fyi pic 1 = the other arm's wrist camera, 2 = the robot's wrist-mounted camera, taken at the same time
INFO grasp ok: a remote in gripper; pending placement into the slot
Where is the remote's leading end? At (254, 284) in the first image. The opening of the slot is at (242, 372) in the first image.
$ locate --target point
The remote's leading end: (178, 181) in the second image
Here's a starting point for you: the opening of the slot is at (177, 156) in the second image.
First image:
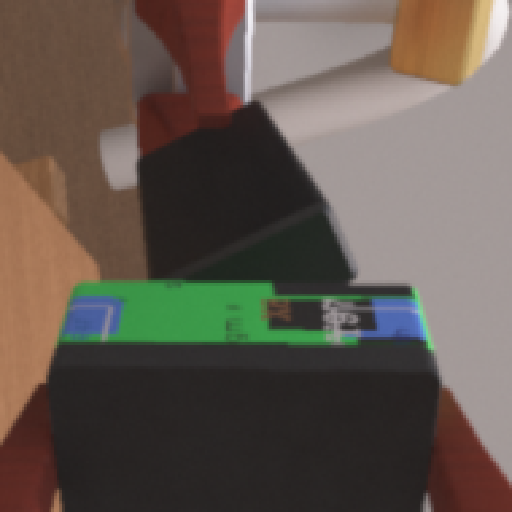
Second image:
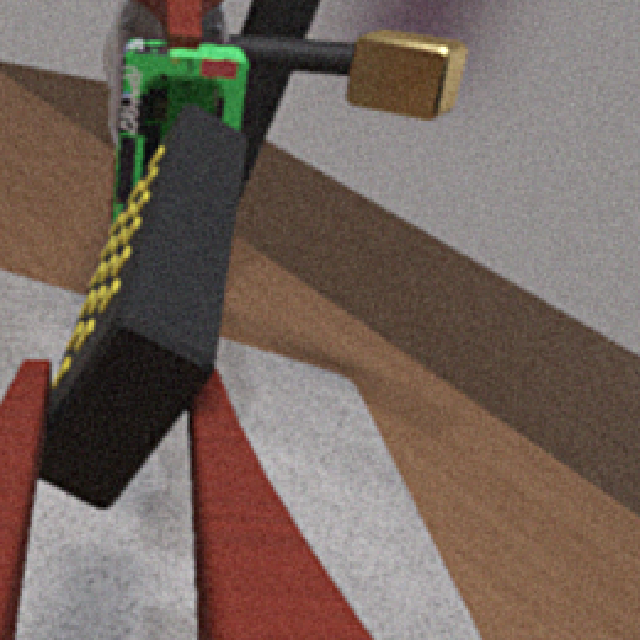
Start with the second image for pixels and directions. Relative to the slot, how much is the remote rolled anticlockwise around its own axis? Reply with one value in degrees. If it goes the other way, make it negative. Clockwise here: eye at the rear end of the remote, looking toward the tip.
-24.9

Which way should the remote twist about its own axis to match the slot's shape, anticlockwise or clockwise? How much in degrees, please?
24.9 degrees anticlockwise

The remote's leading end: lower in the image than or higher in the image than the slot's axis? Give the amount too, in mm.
2.0 mm higher

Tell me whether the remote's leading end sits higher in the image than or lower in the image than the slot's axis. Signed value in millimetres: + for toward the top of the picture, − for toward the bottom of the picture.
+2.0

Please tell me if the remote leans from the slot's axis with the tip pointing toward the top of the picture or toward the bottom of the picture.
Up

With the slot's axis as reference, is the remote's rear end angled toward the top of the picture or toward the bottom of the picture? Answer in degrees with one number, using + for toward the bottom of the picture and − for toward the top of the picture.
+6.5

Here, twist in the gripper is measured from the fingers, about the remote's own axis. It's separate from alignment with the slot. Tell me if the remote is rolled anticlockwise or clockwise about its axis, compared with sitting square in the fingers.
Clockwise

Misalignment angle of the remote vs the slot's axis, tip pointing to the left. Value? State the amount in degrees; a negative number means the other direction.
-7.5

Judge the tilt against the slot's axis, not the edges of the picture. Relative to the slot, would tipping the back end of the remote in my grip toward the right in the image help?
Yes
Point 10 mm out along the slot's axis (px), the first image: (243, 339)
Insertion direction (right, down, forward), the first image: [-0.03, 0.56, -0.82]
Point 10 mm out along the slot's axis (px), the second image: (178, 166)
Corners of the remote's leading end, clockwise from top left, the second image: (189, 106), (242, 137), (168, 250), (119, 222)
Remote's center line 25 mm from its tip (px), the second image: (166, 227)
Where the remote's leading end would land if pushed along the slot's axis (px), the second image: (175, 148)
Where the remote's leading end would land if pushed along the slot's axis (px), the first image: (255, 375)
